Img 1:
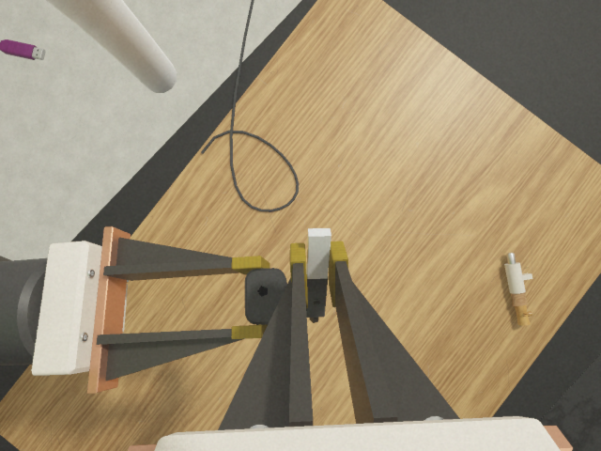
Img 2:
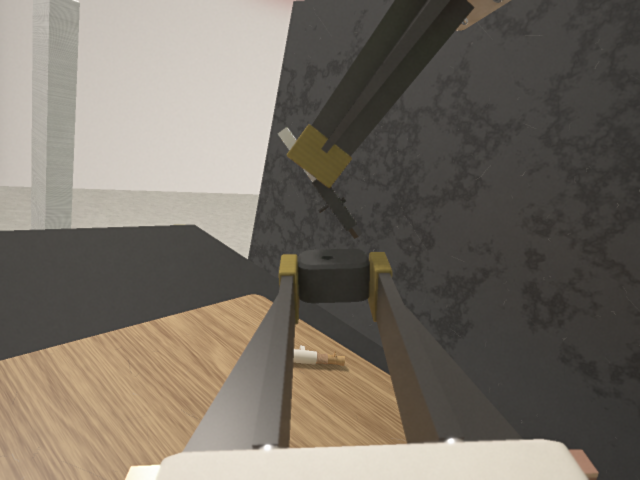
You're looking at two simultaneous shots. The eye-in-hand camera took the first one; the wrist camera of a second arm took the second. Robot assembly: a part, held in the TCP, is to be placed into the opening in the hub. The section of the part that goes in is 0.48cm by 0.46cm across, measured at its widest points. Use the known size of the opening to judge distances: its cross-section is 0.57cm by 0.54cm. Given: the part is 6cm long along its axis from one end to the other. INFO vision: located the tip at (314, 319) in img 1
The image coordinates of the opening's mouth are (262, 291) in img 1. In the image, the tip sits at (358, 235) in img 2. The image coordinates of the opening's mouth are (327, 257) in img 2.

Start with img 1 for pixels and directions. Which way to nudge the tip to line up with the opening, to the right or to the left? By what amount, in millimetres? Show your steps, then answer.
Tip at (314, 319), opening at (262, 291)
Gap along the axis ≈ 1.4 mm
Pushed straight in, it lands at (314, 319)
Its miss has a component of 51.5 px to the right
Scale that way ≈ 1.89 px/mm
Offset = 51.5 / 1.89 = 27.2 mm
Final answer: Left, 27.2 mm
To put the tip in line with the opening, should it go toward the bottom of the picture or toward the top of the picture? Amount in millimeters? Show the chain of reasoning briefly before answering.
Tip at (314, 319), opening at (262, 291)
Gap along the axis ≈ 1.4 mm
Pushed straight in, it lands at (314, 319)
Its miss has a component of 28.4 px toward the bottom of the picture
Scale that way ≈ 1.93 px/mm
Offset = 28.4 / 1.93 = 14.7 mm
Final answer: Up, 14.7 mm
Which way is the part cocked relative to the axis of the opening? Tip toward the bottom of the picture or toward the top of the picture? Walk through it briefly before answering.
Tip at (314, 319)
50 mm back along its center line: (318, 249)
If it were straight, that would be at (318, 316)
The difference has a component of 69.5 px toward the top of the picture
At about 2.45 px/mm, that's 69.5 / 2.45 = 28.4 mm
Its back end leans asin(28.4 / 50) = 35° that way, so its tip points toward the bottom of the picture
Final answer: Down
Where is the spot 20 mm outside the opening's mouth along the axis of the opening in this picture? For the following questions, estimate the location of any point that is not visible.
(258, 287)
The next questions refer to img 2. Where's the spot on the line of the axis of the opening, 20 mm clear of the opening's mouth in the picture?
(326, 210)
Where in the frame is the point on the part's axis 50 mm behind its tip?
(296, 149)
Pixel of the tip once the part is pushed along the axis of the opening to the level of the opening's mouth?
(358, 238)
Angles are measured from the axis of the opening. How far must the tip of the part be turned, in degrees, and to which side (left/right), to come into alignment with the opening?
35 degrees, left
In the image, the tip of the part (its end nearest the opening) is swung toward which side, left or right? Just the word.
right
